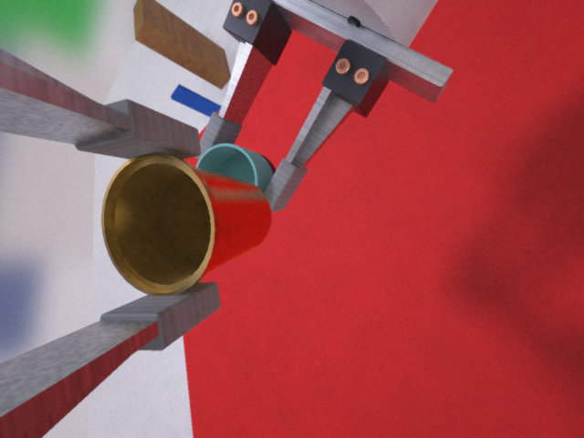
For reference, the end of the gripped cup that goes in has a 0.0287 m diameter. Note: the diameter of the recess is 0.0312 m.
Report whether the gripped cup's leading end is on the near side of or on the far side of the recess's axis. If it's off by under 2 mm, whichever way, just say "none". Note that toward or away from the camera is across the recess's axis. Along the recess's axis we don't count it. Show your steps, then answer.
Leading end at (238, 216), recess at (223, 181)
Gap along the axis ≈ 10.1 mm
Pushed straight in, it lands at (250, 214)
Its miss has a component of 26.5 px to the near side
Scale that way ≈ 1.98 px/mm
Offset = 26.5 / 1.98 = 13.4 mm
Answer: near side
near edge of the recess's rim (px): (255, 180)
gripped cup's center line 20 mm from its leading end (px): (207, 219)
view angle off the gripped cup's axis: 31°
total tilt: 0°
